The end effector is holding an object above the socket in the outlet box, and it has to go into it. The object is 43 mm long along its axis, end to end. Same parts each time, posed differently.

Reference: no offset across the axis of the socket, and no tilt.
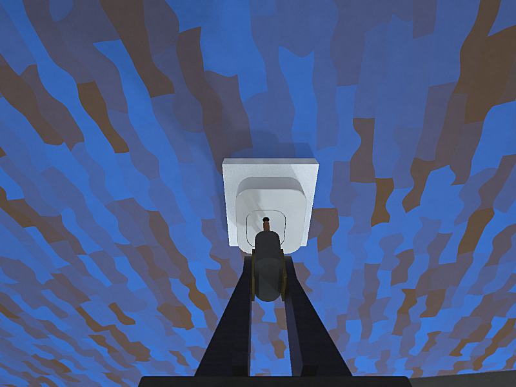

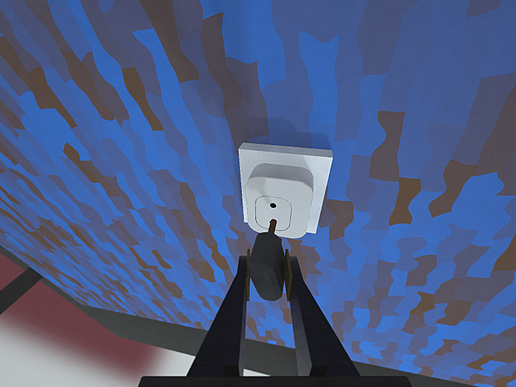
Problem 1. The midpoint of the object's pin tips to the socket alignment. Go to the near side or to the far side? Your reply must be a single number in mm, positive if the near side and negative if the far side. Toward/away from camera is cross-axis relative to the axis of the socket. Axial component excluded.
-3.7
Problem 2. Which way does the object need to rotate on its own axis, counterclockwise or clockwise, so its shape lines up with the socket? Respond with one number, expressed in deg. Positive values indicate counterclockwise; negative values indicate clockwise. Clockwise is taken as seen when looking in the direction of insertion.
-13.6
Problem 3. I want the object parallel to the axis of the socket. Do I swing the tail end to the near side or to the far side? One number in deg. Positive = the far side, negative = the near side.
-0.3
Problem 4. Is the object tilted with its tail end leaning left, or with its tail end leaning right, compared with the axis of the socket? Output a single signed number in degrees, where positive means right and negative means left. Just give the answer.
0.3

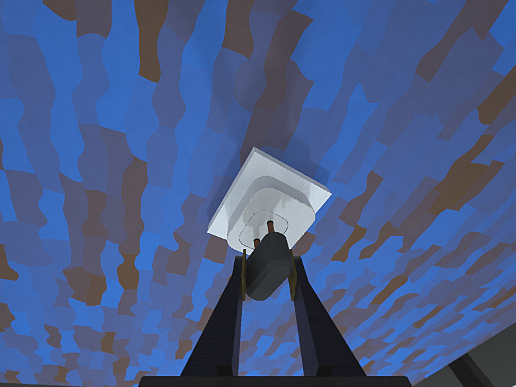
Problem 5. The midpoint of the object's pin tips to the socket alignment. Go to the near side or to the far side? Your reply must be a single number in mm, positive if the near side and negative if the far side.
0.3
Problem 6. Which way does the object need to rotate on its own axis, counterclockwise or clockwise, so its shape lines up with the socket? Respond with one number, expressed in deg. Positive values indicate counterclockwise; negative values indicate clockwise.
0.0
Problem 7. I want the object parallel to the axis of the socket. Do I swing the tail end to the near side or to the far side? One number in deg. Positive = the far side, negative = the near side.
-0.3
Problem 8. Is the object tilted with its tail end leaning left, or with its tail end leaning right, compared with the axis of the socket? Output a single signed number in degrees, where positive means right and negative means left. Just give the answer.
-0.3

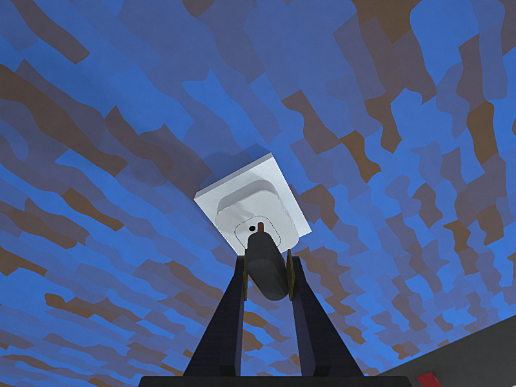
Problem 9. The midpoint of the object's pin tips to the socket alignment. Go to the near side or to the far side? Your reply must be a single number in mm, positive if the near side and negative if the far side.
-7.0
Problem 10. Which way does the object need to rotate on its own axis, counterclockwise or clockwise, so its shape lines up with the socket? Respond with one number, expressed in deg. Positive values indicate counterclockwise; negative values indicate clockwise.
3.1
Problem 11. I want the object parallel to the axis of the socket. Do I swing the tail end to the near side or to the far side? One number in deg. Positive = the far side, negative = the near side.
-2.0
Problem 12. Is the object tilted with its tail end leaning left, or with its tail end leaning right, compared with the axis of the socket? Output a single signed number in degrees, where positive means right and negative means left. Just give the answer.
-5.1

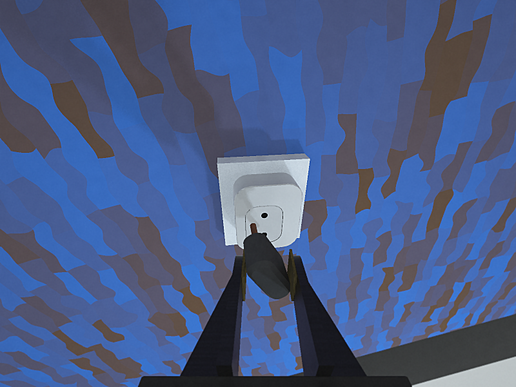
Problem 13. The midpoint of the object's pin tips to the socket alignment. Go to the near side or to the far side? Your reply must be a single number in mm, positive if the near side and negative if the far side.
-1.1
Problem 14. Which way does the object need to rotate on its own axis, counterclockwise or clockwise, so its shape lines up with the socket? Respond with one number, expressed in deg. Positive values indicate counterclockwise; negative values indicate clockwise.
-29.5
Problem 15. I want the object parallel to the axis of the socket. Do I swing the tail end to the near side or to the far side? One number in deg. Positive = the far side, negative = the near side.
0.0
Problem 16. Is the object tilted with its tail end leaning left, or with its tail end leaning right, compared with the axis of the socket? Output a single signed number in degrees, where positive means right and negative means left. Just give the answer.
0.0

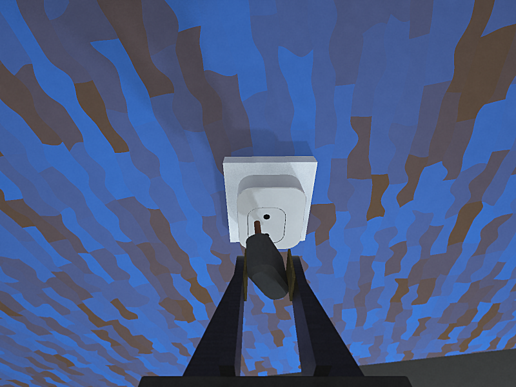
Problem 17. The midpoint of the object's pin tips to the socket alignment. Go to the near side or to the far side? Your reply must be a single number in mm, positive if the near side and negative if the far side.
-4.1
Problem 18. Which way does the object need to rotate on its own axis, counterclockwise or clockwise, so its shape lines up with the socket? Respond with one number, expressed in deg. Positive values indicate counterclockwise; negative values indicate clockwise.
-25.2
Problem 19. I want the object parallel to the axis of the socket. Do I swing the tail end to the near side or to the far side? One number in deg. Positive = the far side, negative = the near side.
-4.3
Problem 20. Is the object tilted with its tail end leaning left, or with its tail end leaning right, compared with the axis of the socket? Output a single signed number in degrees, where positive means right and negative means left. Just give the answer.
2.8
